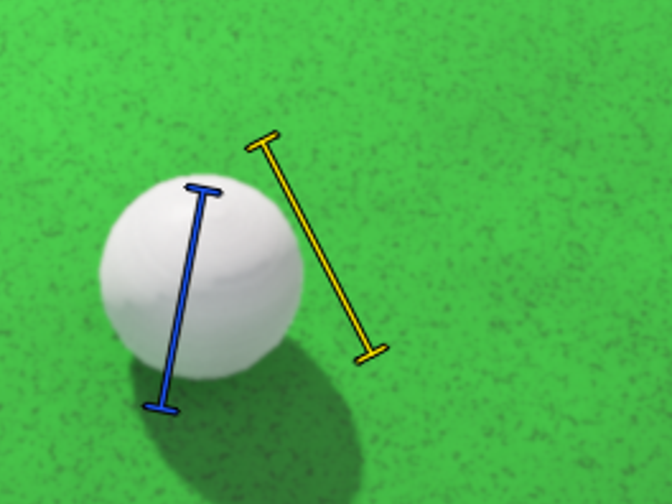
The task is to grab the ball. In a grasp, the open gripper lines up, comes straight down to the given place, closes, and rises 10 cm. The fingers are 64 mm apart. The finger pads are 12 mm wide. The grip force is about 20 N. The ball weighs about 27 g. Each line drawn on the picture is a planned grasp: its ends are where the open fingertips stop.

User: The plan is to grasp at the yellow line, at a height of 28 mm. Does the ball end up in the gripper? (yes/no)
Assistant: no
